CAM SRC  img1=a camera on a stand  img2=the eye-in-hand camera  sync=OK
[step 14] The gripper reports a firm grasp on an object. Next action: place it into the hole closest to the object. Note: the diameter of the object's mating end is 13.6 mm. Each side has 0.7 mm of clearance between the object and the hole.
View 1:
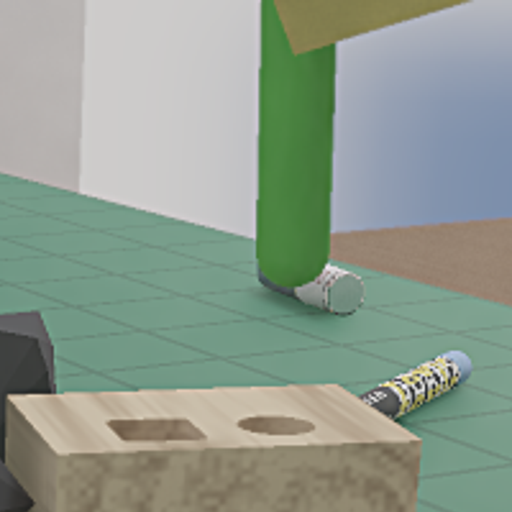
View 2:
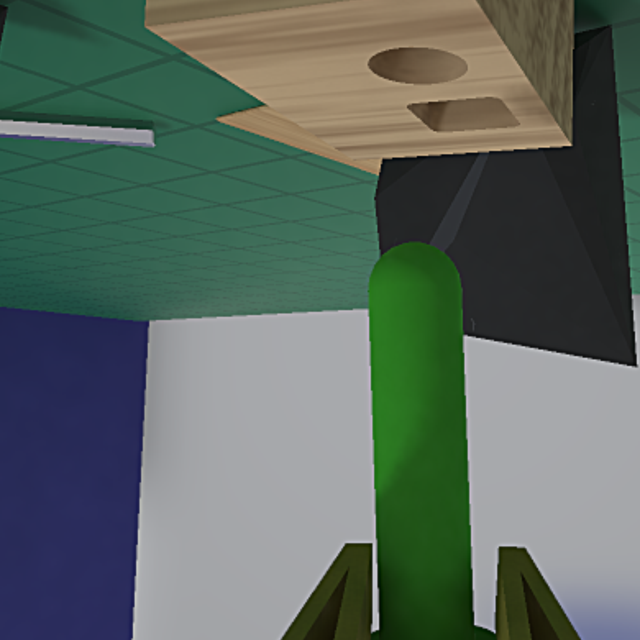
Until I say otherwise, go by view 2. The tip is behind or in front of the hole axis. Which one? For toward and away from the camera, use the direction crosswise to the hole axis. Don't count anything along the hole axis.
in front
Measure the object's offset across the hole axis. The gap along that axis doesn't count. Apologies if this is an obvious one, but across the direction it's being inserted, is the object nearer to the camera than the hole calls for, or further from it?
nearer
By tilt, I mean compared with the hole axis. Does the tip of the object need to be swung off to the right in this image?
Yes.
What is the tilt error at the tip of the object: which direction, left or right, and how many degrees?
Left, 4°
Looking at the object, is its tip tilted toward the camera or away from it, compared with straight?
toward
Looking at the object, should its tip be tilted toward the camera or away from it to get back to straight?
away
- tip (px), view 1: (291,286)
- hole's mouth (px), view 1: (276,425)
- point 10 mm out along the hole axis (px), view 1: (279,374)
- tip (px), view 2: (413,243)
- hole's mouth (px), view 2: (417,66)
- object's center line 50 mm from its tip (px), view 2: (425,591)
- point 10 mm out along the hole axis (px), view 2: (416,132)
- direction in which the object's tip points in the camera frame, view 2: [-0.04, -1.00, 0.05]
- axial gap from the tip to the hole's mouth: 26.9 mm
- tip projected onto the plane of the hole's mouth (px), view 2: (418,63)
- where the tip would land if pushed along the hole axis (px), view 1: (282,425)
